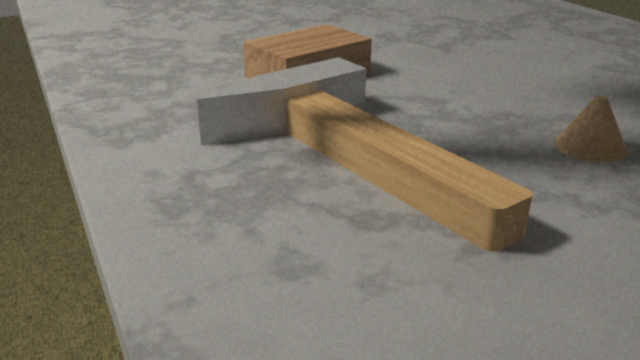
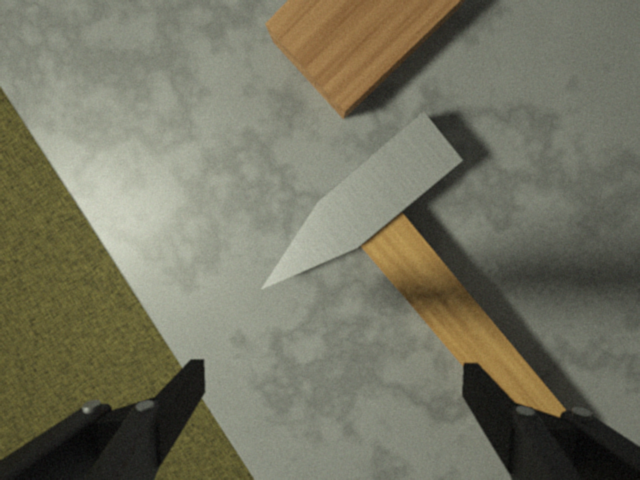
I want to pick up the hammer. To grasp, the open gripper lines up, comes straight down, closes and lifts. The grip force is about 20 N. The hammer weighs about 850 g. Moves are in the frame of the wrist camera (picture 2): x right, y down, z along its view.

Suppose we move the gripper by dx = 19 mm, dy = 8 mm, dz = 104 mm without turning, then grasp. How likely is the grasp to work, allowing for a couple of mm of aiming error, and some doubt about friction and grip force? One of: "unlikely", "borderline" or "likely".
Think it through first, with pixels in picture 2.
Open fingertips: [282, 335] and [437, 337]
Their height above the table: 7 mm
Way in: a finger hits the hammer at [453, 355].
Answer: unlikely

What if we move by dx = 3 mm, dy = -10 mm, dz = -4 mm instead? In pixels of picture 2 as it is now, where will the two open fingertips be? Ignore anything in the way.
[210, 350] and [475, 353]

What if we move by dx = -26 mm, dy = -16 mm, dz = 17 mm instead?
[153, 324] and [384, 326]
